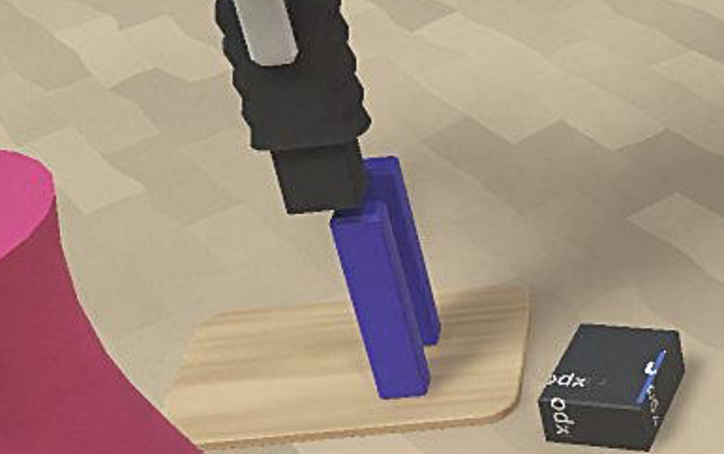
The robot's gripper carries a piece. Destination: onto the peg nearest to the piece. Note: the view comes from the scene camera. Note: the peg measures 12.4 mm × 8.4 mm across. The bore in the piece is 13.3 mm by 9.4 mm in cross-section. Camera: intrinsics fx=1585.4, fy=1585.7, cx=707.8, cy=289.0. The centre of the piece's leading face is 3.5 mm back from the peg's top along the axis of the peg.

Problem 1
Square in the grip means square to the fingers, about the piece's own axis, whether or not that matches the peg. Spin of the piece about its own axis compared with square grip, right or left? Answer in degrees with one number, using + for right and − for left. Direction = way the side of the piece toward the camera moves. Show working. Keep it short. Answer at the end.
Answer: Across its bottom, its midline runs from [292, 203] to [364, 195]
Square in the fingers, that would run from [292, 203] to [364, 195]
So it's rolled about 0°
=> 0
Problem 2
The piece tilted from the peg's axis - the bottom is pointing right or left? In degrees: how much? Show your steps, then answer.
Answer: Bottom at [328, 199]
30 mm back along its center line: [297, 80]
If it were straight, that would be at [296, 85]
The difference has a component of 2.8 px right
At about 4.56 px/mm, that's 2.8 / 4.56 = 0.6 mm
Its top leans asin(0.6 / 30) = 1° that way, so its bottom points left
=> 1° left
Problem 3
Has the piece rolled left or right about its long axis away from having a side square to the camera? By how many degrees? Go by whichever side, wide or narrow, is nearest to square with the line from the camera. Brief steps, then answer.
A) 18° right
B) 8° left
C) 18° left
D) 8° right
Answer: Across its bottom, its midline runs from [292, 203] to [364, 195]
Square to the camera, that would run from [292, 207] to [365, 190]
So it's rolled about 18° left
=> C
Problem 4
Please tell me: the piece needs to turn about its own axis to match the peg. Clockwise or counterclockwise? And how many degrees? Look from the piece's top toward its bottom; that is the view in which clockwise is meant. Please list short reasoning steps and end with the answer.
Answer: Across its bottom, its midline runs from [292, 203] to [364, 195]
Matched to the peg, that would run from [292, 203] to [364, 195]
So it's rolled about 0°
=> 0°
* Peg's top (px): [356, 209]
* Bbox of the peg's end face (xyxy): [332, 200, 379, 218]
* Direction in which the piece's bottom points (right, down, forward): [0.12, 0.86, 0.49]
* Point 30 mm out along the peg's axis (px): [325, 96]
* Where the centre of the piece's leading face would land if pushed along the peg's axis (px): [332, 211]
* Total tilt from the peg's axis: 5°
